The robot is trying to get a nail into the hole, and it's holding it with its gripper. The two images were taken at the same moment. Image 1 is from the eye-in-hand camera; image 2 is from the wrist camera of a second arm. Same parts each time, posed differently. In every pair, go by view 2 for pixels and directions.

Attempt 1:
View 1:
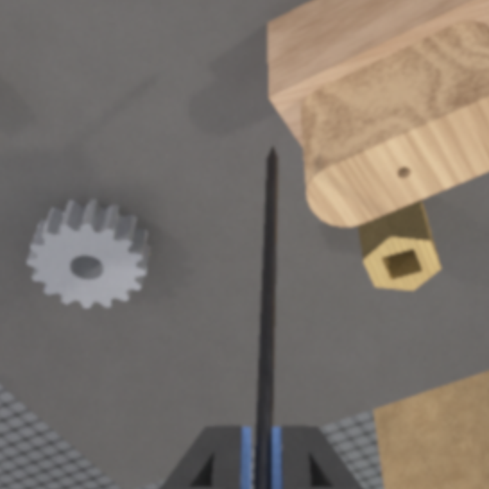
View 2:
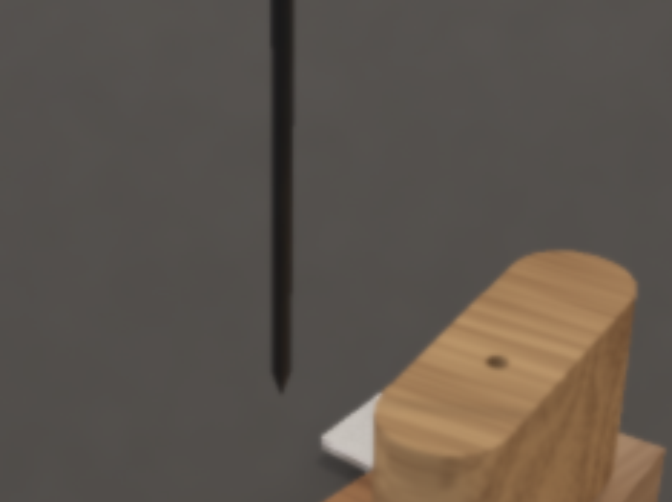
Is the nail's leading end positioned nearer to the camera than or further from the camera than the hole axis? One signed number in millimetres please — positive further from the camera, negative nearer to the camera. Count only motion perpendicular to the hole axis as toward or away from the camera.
-7.8

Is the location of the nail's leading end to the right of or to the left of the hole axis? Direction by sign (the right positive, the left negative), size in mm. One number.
-25.5

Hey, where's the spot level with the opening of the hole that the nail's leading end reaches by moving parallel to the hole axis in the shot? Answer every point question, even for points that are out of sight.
[281, 394]

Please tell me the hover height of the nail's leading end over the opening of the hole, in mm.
0.2 mm

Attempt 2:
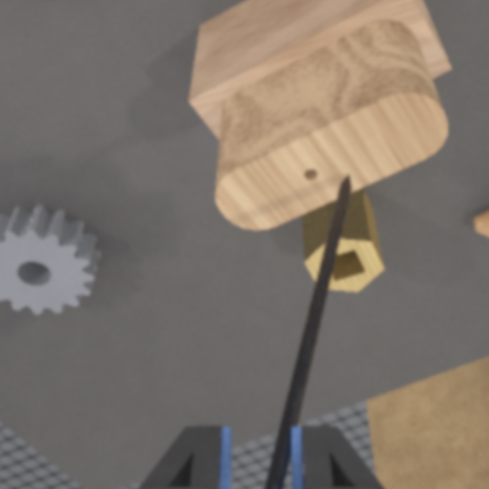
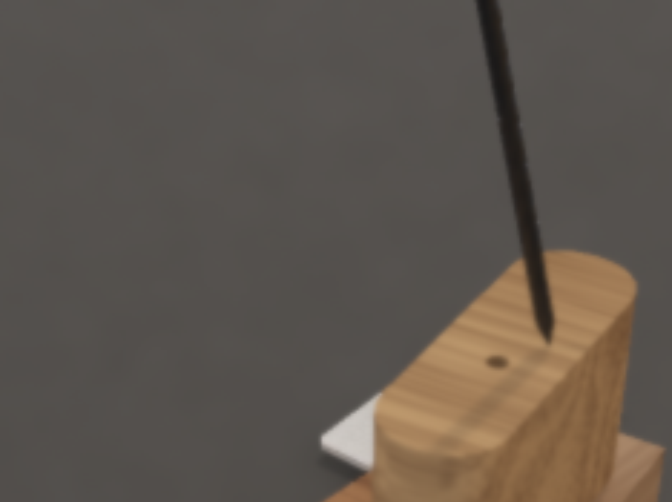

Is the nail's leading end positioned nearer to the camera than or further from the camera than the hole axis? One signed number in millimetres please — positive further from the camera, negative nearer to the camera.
4.3

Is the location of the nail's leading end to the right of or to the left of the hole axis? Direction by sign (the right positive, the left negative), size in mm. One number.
6.0

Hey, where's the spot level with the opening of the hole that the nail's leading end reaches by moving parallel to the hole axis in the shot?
[549, 345]

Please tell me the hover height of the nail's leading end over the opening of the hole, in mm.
0.2 mm

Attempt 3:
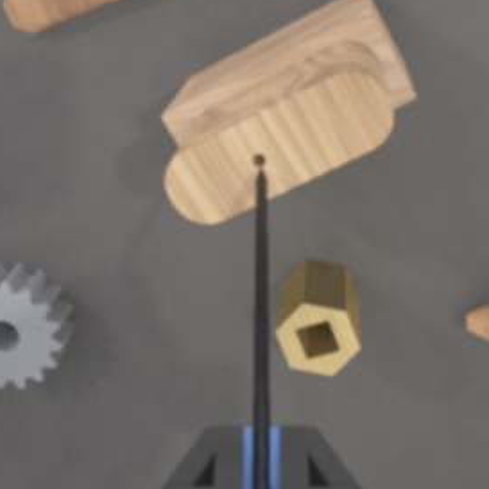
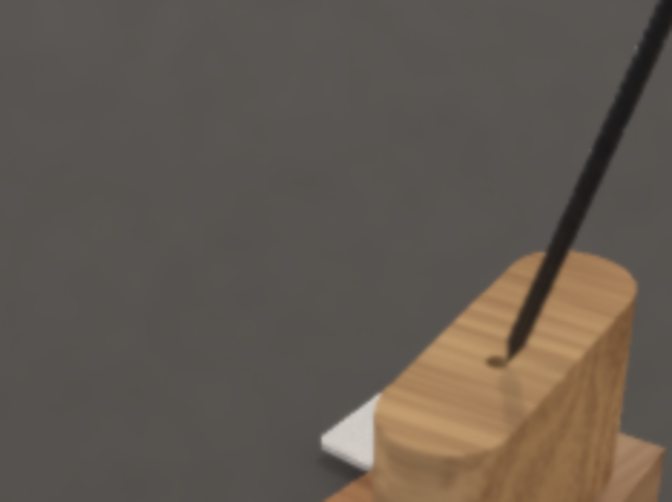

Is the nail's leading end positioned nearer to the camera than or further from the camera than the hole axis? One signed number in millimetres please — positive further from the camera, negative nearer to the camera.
-0.8

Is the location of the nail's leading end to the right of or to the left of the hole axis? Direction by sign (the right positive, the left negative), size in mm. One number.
1.2

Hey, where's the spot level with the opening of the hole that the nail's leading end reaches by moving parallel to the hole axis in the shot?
[507, 366]

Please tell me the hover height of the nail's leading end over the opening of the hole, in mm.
0.7 mm

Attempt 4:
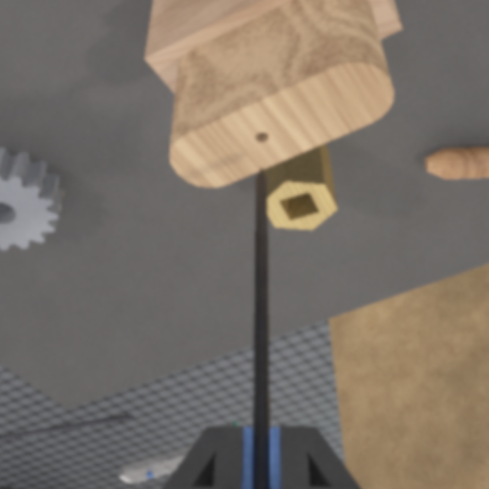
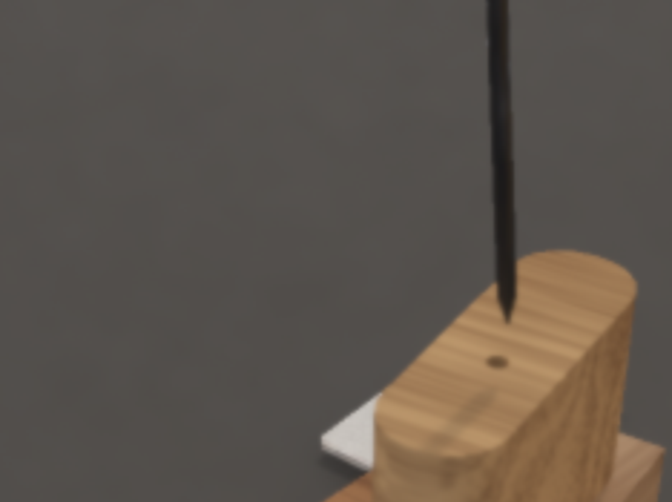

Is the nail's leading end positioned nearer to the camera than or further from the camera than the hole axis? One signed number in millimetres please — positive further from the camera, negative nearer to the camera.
-1.8

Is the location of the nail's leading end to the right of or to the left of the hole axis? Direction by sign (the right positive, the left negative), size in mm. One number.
0.9

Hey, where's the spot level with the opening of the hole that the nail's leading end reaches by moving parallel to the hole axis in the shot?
[504, 370]

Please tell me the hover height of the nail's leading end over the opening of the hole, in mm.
6.8 mm
